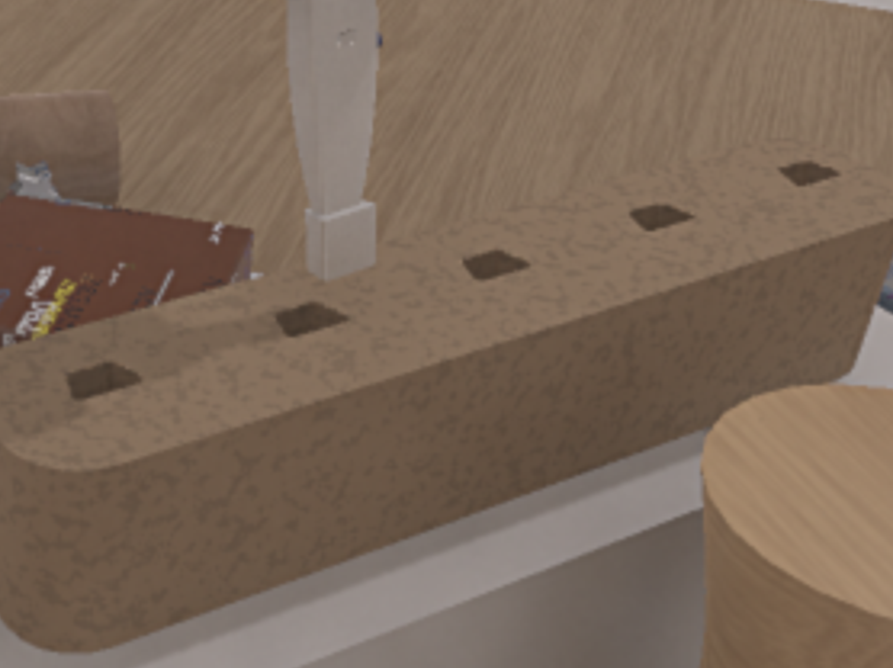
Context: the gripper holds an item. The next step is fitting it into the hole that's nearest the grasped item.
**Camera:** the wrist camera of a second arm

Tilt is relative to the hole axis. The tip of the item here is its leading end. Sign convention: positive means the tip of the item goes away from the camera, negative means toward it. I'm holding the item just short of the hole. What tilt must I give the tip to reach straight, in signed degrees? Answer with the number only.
9

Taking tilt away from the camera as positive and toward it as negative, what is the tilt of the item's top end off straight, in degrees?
+9°

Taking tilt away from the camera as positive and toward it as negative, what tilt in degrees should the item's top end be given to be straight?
-9°

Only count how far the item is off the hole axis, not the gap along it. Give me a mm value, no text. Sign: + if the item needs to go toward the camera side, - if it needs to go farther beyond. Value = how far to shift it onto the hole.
4.4

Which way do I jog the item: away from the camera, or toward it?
toward

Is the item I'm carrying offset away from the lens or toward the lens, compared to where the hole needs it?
It's offset away from the lens.

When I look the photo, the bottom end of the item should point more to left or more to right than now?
left

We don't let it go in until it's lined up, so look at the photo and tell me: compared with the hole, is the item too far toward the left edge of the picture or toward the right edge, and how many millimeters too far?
Toward the right edge, 3.6 mm
